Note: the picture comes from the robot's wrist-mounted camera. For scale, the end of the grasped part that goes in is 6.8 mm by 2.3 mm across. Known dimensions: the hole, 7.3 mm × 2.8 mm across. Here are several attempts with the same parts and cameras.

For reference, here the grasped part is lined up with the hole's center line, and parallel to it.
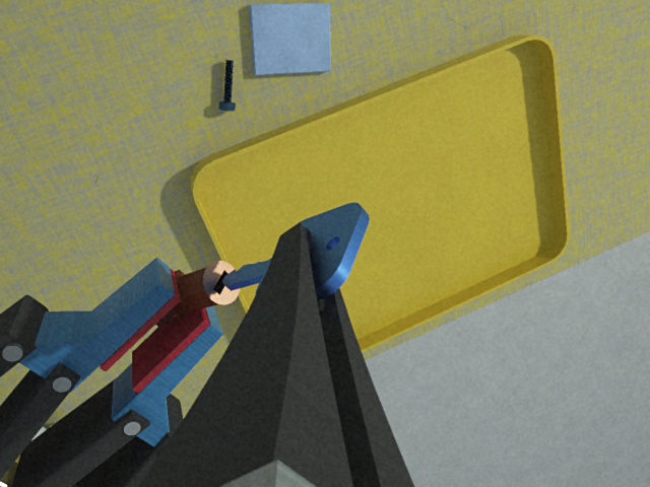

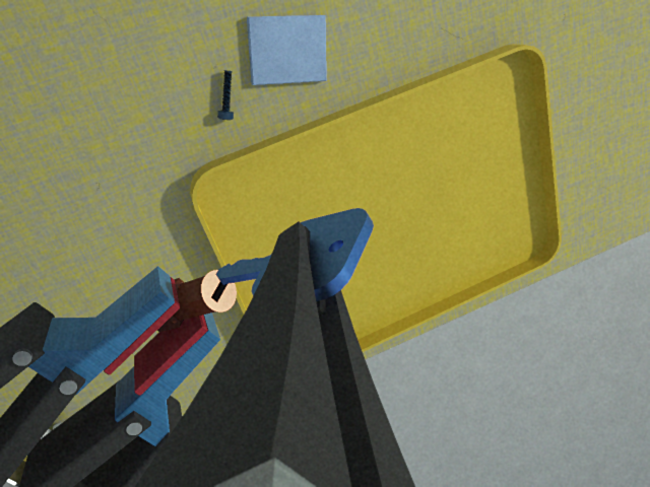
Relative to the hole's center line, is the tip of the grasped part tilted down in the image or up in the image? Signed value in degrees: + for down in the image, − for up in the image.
-4
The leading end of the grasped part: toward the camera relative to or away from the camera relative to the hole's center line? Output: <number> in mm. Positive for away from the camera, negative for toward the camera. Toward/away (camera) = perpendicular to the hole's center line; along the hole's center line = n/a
-6
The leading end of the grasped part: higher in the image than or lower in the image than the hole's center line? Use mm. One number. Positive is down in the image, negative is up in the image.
-5
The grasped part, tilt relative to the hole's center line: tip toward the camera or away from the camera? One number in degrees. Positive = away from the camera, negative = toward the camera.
-3
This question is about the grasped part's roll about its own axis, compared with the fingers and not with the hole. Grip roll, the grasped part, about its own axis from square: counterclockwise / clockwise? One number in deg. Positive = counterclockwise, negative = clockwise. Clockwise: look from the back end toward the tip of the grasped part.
-4
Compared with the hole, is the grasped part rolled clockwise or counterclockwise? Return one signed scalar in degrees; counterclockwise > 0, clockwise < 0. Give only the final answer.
-4
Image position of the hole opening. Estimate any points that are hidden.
[219, 290]
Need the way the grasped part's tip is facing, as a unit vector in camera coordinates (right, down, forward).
[-0.78, 0.16, 0.61]
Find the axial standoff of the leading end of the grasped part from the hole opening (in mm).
10 mm

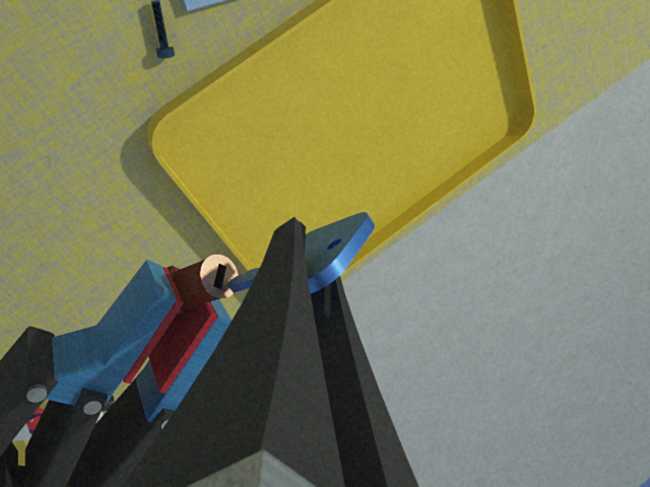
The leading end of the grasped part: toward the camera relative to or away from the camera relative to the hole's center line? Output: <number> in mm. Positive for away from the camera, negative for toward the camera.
2
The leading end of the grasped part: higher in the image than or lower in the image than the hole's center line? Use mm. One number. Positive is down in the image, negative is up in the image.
3
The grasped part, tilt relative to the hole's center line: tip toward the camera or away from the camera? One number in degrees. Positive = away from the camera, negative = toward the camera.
1
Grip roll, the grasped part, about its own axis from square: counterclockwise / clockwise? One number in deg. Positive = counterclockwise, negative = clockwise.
-13
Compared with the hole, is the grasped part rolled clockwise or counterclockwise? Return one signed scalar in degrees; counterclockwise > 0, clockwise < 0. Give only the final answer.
-30
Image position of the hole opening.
[219, 276]
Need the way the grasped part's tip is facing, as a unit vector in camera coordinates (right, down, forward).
[-0.70, 0.24, 0.67]
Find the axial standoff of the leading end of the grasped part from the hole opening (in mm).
2 mm

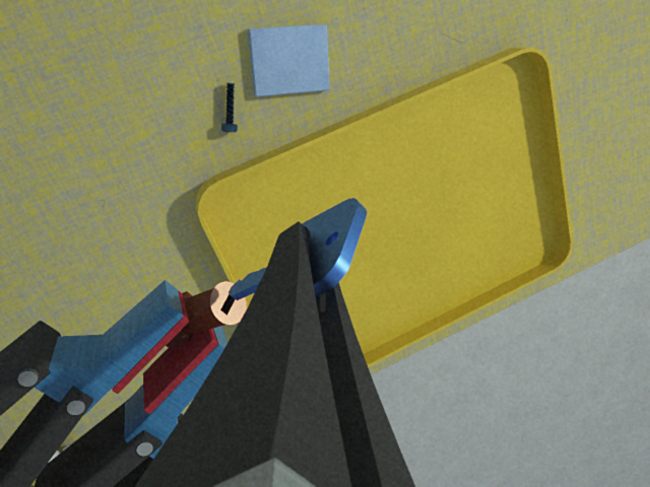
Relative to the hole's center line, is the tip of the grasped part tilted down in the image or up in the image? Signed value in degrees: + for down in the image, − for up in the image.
4
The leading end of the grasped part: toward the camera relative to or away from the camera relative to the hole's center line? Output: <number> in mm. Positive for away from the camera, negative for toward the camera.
-2
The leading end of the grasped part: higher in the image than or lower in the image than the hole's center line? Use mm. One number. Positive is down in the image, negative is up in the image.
-3
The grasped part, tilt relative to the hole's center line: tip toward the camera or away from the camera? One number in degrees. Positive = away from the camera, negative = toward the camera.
0
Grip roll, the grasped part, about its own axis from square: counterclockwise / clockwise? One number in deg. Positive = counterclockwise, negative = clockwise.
0
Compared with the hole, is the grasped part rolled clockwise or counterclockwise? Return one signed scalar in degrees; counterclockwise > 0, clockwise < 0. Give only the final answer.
0
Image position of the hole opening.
[228, 302]
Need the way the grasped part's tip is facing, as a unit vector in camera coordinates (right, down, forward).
[-0.68, 0.33, 0.65]
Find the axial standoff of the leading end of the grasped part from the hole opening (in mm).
6 mm

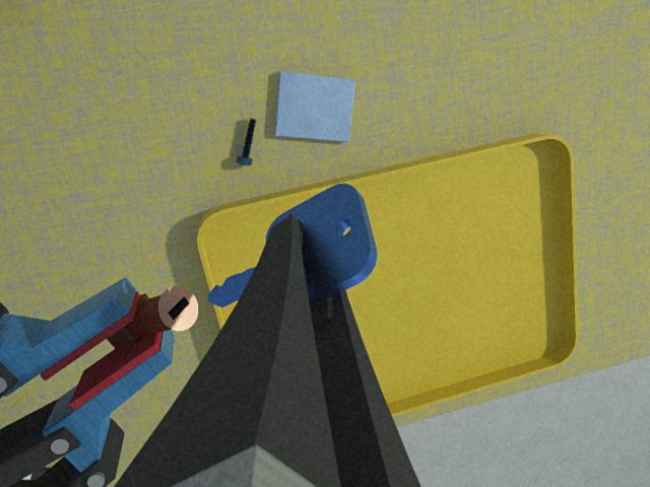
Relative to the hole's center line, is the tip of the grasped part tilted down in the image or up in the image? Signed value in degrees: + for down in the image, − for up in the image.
10
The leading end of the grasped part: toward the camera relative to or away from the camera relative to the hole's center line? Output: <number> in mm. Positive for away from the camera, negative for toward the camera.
0
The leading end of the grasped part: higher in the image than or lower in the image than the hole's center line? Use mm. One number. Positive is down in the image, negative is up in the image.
0
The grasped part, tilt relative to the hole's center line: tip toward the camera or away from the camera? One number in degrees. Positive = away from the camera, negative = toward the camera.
-19
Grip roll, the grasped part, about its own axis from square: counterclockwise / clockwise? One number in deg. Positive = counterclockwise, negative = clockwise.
19
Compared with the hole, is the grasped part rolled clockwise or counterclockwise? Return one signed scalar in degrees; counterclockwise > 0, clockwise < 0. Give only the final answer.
31
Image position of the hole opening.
[178, 308]
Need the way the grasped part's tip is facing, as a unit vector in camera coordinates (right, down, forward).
[-0.84, 0.42, 0.36]
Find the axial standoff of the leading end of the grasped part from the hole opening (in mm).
16 mm

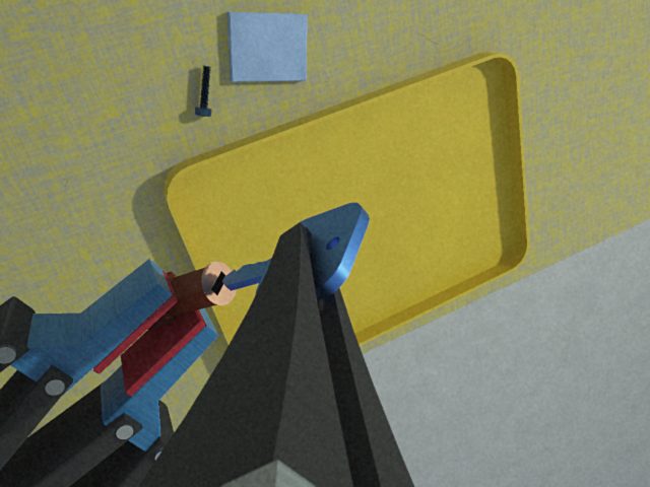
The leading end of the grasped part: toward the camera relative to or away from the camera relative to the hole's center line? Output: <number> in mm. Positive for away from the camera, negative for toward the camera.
0
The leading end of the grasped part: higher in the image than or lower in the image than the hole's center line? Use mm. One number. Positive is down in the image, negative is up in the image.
0
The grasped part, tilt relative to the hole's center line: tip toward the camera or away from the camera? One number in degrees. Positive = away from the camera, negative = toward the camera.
5
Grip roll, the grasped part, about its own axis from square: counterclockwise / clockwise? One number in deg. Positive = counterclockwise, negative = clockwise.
0
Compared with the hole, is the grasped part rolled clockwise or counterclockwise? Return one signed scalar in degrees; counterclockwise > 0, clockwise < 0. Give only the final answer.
0
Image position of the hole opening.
[219, 283]
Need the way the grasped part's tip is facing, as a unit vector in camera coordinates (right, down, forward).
[-0.73, 0.23, 0.65]
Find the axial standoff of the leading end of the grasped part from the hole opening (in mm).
3 mm

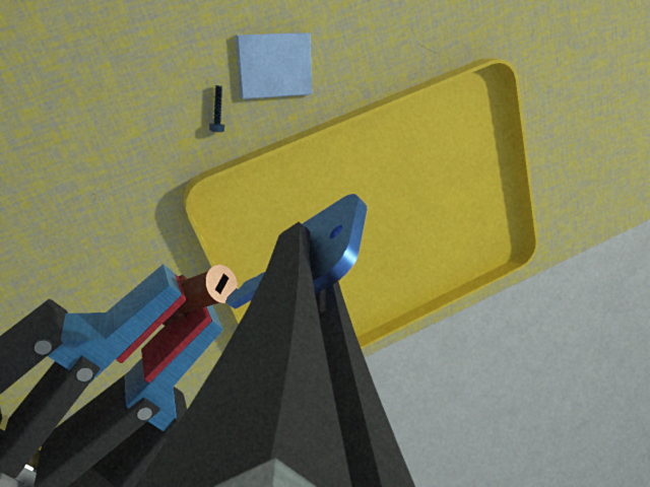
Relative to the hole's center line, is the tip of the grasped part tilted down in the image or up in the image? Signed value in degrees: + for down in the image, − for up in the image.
9
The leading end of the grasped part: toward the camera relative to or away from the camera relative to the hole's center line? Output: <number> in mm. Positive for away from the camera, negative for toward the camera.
-18
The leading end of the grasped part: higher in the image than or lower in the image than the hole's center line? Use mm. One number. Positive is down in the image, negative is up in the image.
6
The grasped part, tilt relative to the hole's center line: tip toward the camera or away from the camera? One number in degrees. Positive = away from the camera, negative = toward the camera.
-4
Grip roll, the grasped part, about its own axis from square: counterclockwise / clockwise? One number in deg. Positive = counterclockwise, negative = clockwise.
0
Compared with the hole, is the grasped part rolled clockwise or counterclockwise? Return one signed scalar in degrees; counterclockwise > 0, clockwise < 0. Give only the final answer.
0
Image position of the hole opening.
[222, 283]
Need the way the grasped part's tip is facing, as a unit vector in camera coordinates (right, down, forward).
[-0.71, 0.42, 0.56]
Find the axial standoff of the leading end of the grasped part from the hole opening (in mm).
22 mm

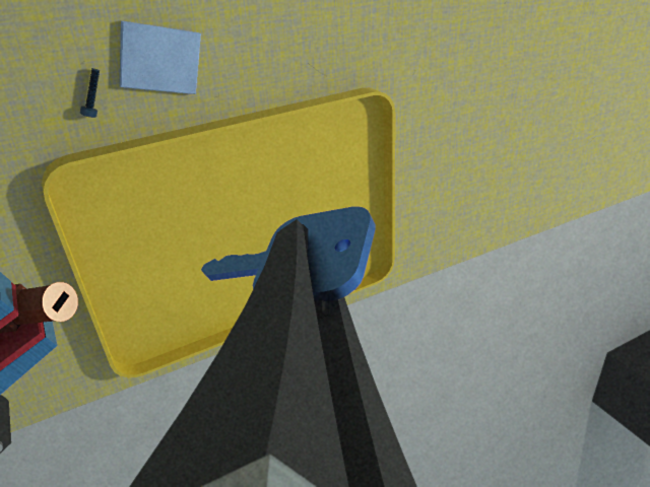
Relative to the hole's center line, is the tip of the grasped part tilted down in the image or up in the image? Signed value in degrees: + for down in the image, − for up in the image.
0
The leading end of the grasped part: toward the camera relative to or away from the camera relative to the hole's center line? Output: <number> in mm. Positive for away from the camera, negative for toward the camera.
-2
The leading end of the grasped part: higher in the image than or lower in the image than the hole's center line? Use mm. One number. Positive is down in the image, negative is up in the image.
-4
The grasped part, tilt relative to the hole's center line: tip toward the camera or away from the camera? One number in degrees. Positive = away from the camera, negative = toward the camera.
0
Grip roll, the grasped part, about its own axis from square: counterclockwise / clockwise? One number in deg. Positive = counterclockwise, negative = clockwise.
1
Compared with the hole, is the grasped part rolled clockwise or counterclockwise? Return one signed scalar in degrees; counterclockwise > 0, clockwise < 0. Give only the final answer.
0
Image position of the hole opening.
[60, 301]
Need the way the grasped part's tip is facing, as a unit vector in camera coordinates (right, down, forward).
[-0.88, 0.13, 0.45]
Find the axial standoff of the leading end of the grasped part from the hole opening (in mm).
63 mm
